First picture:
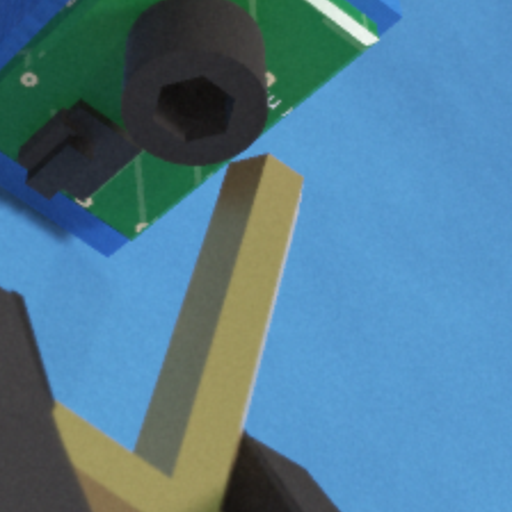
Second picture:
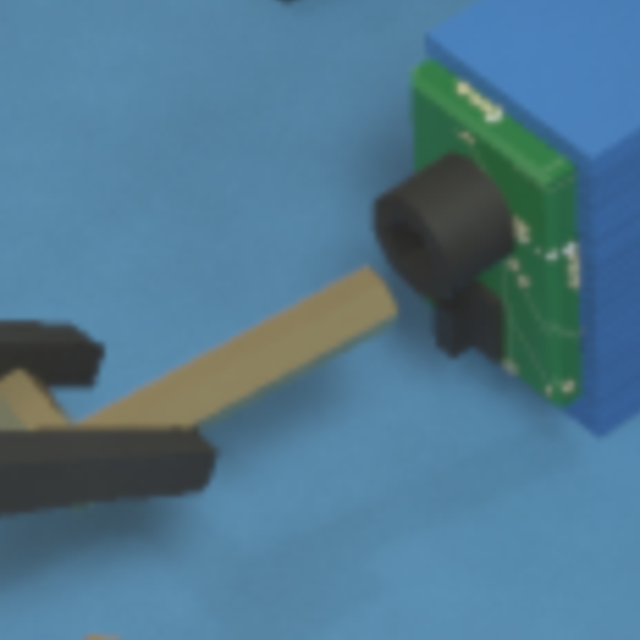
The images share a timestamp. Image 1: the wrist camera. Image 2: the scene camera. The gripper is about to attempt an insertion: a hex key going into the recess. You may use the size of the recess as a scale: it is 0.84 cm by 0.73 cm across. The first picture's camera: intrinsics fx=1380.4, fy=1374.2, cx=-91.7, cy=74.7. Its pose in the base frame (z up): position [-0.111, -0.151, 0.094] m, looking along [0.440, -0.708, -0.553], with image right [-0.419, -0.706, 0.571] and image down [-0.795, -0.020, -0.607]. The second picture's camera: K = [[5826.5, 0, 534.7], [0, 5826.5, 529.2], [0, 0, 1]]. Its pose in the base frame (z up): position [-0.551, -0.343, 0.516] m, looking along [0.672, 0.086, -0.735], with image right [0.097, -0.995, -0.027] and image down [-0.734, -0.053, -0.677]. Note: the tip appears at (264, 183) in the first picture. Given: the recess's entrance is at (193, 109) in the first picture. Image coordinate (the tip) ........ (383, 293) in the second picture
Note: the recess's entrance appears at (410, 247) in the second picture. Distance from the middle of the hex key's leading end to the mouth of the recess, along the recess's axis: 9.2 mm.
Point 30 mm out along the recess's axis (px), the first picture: (192, 325)
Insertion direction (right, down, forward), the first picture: [0.17, -0.57, 0.80]
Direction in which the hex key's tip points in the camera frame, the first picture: [0.37, -0.53, 0.77]
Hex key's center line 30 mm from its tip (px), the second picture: (162, 414)
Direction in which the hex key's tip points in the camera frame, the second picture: [0.84, -0.47, 0.26]
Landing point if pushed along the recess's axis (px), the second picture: (443, 255)
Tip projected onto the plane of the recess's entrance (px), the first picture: (261, 124)

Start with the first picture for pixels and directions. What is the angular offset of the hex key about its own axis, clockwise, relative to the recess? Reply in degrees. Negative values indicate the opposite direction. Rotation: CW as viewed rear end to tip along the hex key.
-8

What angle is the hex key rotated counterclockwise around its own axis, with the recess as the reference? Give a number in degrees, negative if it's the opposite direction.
8

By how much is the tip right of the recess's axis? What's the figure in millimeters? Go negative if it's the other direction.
6.5

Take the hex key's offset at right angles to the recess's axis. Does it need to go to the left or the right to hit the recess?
left

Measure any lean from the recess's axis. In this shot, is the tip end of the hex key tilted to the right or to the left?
It's tilted to the right.

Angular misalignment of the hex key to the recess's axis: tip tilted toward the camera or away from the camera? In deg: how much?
Away, 3°

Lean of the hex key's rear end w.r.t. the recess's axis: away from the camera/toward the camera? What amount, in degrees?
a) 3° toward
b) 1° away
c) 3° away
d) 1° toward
a

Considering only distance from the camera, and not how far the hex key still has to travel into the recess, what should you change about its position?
Move it closer to the camera

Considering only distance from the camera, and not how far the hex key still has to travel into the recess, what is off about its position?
It is too far from the camera

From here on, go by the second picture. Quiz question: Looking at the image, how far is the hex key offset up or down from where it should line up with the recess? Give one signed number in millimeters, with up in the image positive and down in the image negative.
-2.9 mm

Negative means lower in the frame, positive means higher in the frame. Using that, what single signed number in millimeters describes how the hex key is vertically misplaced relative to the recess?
-2.9 mm
